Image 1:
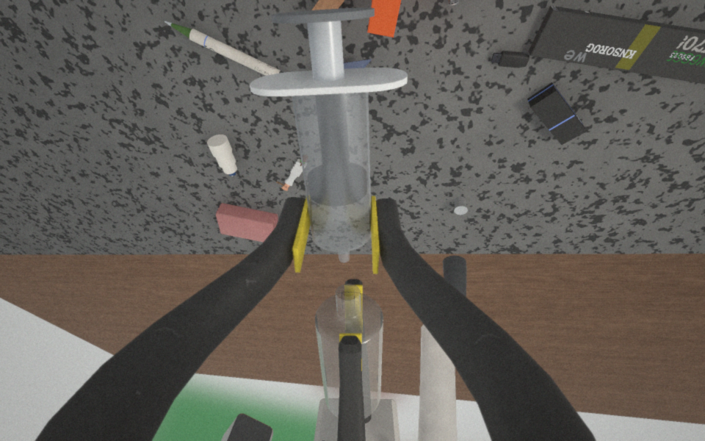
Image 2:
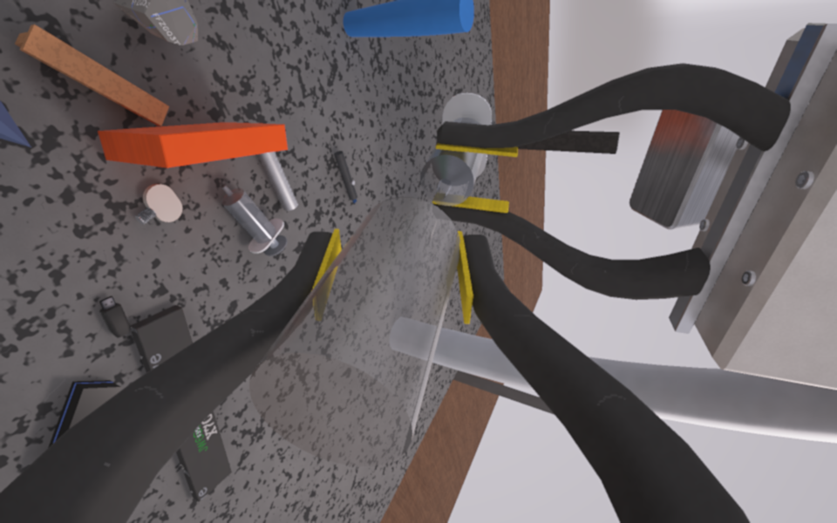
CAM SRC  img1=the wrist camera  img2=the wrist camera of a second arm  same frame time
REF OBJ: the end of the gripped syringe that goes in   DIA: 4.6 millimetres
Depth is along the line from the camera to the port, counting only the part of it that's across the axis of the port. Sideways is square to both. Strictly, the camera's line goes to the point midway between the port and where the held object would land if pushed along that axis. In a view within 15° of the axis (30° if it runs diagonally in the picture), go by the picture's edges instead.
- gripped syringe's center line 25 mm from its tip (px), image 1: (339, 200)
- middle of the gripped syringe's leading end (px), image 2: (440, 194)
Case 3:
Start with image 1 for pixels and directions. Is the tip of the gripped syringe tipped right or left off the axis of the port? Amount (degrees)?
1° right
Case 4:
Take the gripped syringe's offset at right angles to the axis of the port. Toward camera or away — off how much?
3 mm toward the camera.
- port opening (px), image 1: (347, 291)
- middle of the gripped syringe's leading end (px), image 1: (344, 259)
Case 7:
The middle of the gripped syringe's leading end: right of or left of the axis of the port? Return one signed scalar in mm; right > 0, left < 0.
-1
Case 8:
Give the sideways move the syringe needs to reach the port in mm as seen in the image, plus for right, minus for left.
+1 mm
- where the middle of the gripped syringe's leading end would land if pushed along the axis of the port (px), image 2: (429, 219)
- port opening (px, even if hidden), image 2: (421, 220)
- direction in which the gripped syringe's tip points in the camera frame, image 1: [0.05, 0.83, 0.56]
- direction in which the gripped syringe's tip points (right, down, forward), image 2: [-0.23, 0.56, -0.80]
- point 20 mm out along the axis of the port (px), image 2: (433, 194)
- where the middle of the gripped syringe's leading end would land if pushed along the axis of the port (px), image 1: (346, 296)
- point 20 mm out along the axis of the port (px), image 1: (346, 253)
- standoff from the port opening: 19 mm
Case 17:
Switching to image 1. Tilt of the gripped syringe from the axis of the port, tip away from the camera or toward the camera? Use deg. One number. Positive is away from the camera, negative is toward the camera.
0
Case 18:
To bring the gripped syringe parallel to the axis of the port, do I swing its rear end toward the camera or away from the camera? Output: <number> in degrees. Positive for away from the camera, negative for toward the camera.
0
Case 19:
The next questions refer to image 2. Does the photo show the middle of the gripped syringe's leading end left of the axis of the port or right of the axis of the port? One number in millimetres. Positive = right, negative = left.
2
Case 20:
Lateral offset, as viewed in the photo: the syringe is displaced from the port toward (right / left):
Right
